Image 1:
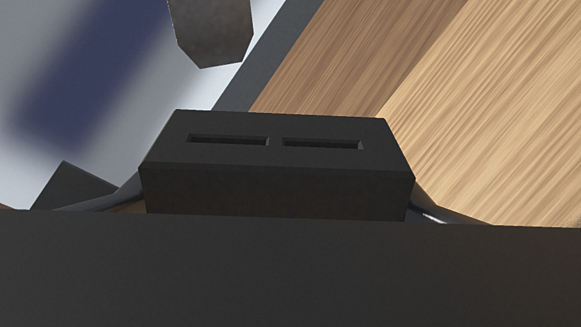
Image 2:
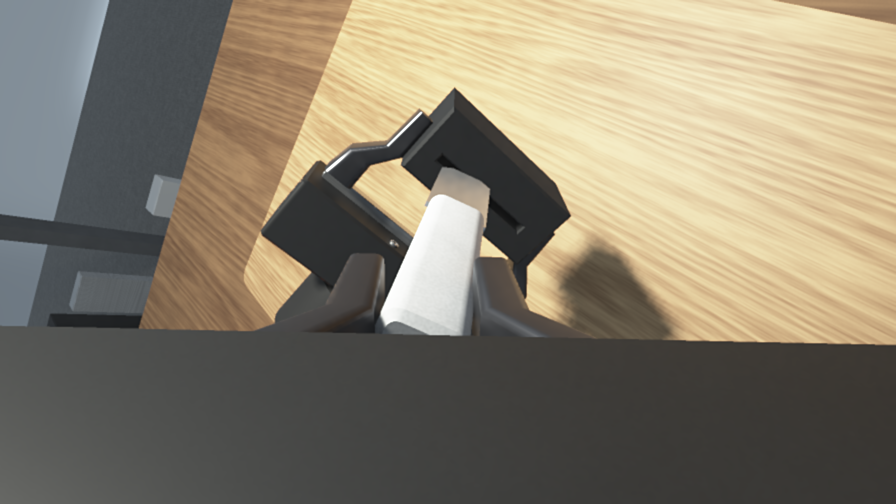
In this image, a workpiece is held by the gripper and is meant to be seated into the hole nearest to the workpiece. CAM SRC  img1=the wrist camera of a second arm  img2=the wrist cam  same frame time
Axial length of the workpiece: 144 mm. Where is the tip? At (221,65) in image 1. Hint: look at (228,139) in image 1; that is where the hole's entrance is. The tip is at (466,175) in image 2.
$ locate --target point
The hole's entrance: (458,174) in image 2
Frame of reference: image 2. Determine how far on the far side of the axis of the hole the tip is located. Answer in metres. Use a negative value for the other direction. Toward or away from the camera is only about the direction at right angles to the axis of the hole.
-0.0071
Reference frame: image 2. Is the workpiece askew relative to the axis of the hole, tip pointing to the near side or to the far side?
Far side
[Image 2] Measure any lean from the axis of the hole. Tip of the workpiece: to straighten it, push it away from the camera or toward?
Toward
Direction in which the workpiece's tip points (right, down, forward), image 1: [0.07, 0.83, 0.55]
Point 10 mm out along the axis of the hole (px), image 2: (458,181)
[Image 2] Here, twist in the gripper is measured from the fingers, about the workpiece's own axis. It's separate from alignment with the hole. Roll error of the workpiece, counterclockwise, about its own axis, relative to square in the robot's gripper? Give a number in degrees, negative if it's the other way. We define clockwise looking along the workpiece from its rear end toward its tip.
-22
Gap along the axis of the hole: 0.0221 m
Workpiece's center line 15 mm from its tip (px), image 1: (212,13)
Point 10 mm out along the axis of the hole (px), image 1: (226,111)
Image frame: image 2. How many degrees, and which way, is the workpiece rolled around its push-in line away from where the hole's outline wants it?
19° counterclockwise.
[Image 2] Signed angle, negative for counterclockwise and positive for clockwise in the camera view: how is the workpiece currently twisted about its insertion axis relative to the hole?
-19°
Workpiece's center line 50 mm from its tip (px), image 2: (456,209)
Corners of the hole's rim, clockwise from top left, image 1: (191,134), (266,137), (265,144), (188,140)
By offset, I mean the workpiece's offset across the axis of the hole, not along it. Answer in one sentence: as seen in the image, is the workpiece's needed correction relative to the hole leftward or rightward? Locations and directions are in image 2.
Its needed correction is leftward.
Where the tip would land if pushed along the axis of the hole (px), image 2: (465,160)
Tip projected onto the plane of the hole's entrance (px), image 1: (224,128)
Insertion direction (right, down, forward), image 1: [-0.05, 0.83, 0.55]
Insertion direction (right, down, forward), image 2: [0.02, -0.45, 0.89]
